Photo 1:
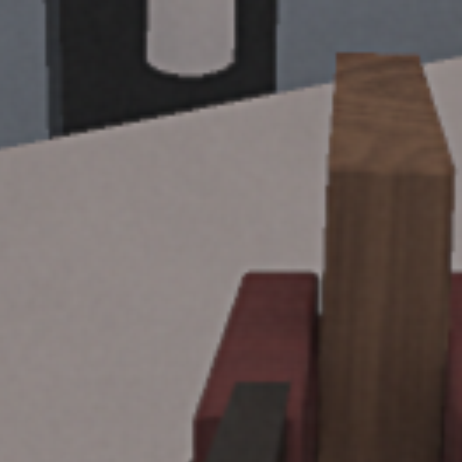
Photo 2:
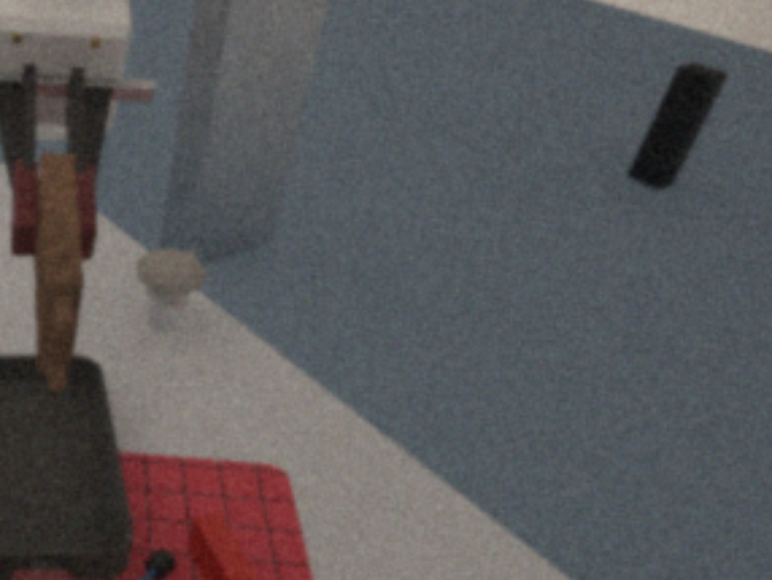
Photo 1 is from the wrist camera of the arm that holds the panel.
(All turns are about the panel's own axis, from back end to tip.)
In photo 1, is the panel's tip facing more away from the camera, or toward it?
Away
